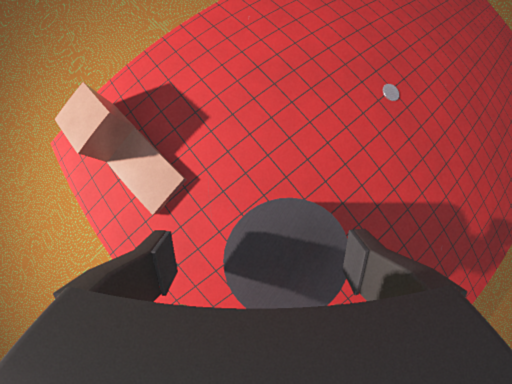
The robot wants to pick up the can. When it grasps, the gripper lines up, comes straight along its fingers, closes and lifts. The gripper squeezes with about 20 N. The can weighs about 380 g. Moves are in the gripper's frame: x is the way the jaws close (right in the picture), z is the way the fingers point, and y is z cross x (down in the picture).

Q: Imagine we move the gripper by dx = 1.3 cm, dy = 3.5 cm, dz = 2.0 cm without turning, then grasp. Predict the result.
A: It's held firmly, and lifts cleanly.

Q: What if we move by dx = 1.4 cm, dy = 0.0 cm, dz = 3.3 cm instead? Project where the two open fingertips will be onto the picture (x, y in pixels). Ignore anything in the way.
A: (212, 225) and (349, 223)

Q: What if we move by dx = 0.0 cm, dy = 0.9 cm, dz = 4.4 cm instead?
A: (196, 230) and (323, 229)

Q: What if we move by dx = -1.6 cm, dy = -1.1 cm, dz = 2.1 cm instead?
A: (156, 215) and (307, 215)

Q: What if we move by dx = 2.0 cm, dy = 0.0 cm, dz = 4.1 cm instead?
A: (224, 220) and (354, 218)

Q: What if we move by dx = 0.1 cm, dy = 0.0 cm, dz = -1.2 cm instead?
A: (169, 264) and (355, 263)

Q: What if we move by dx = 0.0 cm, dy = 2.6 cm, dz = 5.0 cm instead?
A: (200, 248) and (319, 248)

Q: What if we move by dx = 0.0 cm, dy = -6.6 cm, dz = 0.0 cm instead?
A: (160, 114) and (357, 113)

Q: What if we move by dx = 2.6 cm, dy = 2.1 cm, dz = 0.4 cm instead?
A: (228, 282) and (378, 275)
